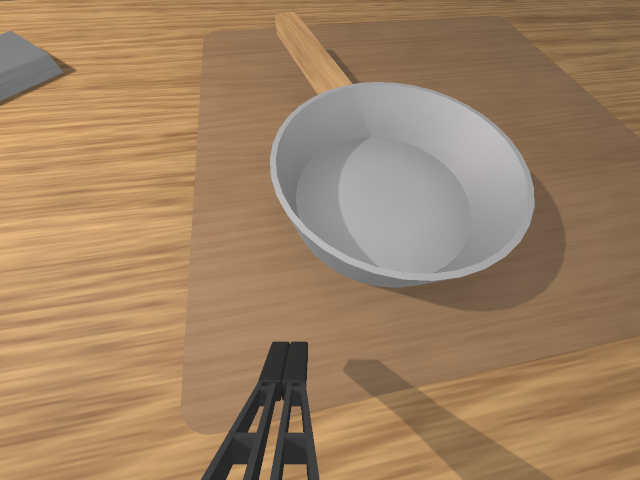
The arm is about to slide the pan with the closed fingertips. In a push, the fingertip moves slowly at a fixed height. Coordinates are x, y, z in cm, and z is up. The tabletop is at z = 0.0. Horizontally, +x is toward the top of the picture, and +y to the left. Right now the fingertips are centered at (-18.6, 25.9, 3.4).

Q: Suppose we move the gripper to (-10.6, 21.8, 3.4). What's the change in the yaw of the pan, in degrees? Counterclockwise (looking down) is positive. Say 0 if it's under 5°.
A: 0

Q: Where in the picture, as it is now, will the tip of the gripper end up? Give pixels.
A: (367, 200)

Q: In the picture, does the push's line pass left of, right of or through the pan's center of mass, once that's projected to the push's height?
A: Through it
